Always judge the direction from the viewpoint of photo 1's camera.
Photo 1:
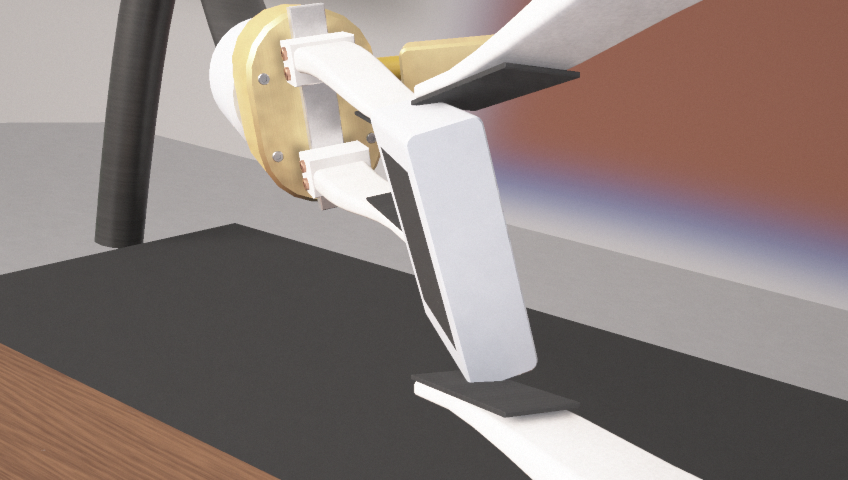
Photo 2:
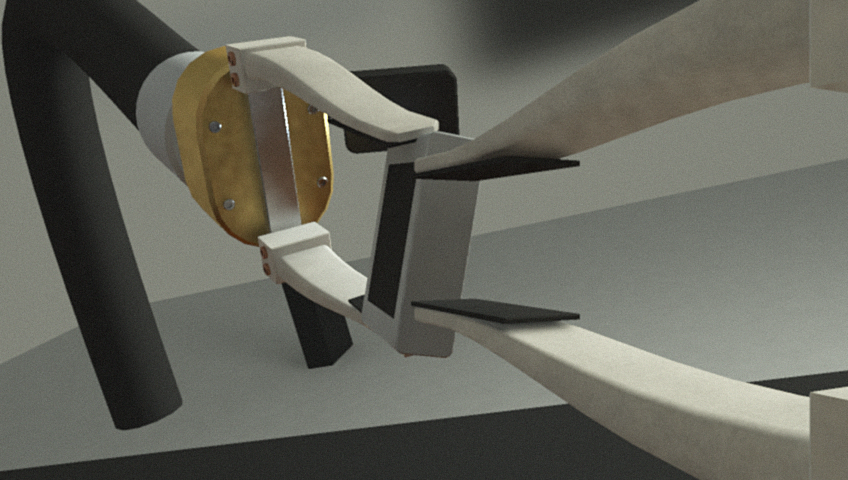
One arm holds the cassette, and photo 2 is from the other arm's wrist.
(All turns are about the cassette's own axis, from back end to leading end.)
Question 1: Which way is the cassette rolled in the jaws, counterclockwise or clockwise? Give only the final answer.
Counterclockwise
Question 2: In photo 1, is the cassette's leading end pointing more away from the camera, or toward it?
Away
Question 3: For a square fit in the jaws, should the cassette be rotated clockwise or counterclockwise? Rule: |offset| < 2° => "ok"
Clockwise
